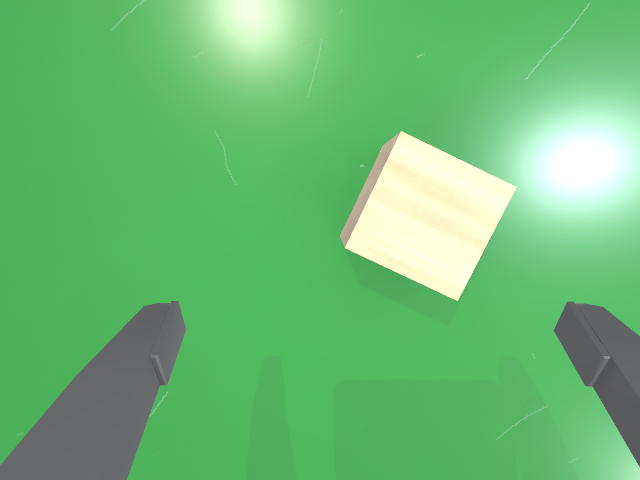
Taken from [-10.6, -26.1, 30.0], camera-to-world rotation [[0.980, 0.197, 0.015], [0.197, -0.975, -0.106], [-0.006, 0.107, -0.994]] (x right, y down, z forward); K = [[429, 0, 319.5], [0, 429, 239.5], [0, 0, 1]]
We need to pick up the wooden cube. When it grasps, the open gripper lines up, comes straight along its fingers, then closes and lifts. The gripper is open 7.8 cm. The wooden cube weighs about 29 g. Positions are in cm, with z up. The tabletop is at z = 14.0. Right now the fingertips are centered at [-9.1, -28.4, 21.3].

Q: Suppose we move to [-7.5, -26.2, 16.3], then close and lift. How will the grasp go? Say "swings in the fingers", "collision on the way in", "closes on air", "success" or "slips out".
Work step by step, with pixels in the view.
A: Open fingertips: [296, 215] and [541, 215]
Their height above the table: 2.3 cm
Way in: clear.
The fingers overlap it by 1.9 cm from their tips.
Width at the pads: 4.5 cm
Once gripped, the pads press on it about 10° from head-on.
Weight: about 29 g
Center of mass: [416, 214]
The pads can hold that.
Answer: success
